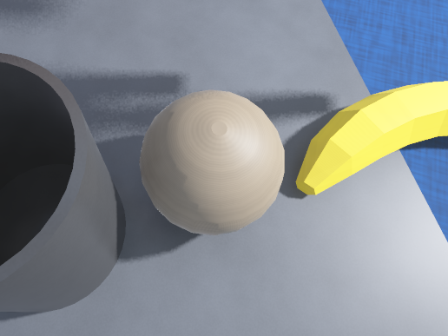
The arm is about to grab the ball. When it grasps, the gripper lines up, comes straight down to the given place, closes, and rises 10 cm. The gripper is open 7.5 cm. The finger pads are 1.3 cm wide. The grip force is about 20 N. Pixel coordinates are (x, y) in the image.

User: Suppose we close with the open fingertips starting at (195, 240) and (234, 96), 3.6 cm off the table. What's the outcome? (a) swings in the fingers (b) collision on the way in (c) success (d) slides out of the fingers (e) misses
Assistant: c
